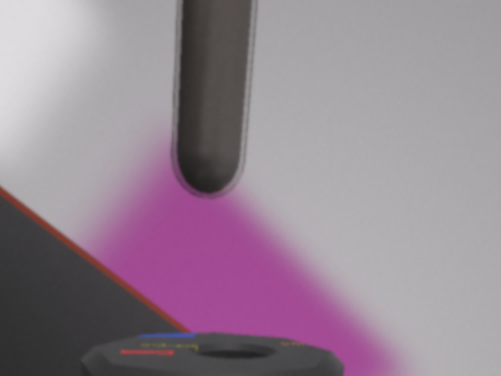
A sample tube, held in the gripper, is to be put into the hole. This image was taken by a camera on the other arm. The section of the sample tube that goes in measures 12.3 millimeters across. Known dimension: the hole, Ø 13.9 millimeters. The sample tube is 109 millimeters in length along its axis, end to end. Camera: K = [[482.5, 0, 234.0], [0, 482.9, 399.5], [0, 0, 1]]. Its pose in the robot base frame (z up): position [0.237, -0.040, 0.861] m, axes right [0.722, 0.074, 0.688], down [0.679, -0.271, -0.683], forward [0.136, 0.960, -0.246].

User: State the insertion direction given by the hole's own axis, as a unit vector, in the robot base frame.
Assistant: [0.67, 0.00, -0.74]
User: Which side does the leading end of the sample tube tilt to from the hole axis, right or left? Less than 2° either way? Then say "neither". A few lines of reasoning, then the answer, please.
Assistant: Leading end at (206, 198)
20 mm back along its center line: (214, 59)
If it were straight, that would be at (207, 60)
The difference has a component of 6.7 px right
At about 6.44 px/mm, that's 6.7 / 6.44 = 1.0 mm
Its tail end leans asin(1.0 / 20) = 3° that way, so its leading end points left
Answer: left
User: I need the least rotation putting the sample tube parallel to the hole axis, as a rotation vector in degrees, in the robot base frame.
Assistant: [-1, -3, -1]
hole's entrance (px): (232, 350)
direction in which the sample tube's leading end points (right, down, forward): [-0.08, 0.95, 0.31]
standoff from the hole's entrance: 25.8 mm
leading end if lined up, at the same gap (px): (236, 199)
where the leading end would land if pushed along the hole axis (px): (204, 350)
